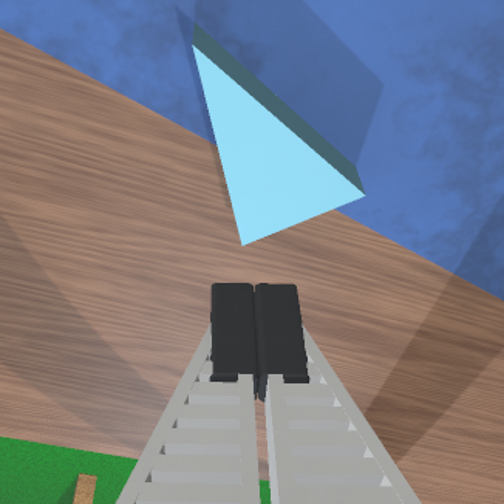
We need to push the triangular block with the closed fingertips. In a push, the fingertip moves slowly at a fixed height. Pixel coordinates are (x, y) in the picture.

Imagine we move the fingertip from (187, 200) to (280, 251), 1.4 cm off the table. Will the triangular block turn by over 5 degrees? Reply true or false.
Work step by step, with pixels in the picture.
In the picture, it goes mostly right.
The center of mass is at (268, 157).
The push's line passes below the center of mass.
Pushing right, below the center of mass, turns it counterclockwise.
Answer: true
